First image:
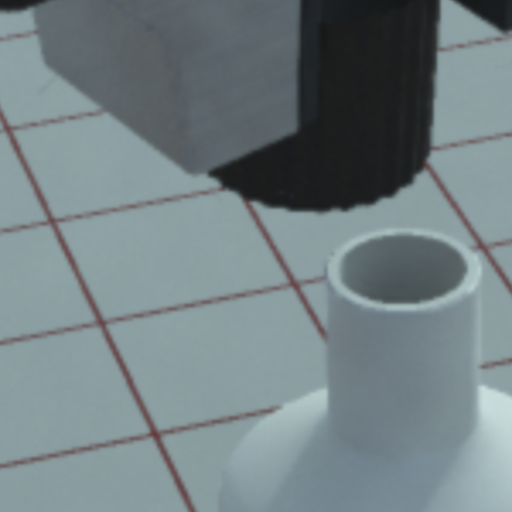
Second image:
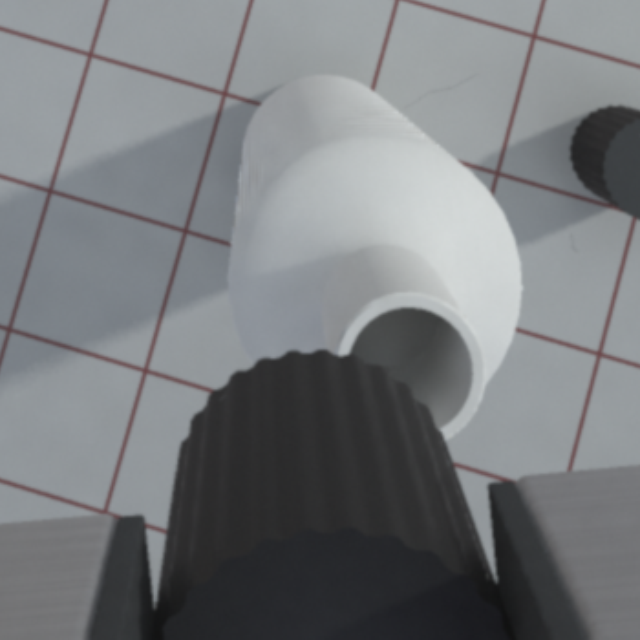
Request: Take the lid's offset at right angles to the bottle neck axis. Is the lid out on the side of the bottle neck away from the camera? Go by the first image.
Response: No
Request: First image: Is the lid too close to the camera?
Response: Yes.
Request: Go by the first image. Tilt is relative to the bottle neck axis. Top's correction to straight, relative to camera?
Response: 4° away from the camera.
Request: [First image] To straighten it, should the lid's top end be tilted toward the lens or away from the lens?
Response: Away from the lens, 4 degrees.
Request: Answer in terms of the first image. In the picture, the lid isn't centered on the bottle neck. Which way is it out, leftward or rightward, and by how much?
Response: Leftward, 6.3 mm
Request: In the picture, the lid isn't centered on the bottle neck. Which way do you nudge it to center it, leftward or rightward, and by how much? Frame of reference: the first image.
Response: Rightward, 6.3 mm
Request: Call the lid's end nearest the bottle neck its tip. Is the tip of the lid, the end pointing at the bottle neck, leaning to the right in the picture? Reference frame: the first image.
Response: No
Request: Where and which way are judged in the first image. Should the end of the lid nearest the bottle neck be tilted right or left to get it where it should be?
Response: right
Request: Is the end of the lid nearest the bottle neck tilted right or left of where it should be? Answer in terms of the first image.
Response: left
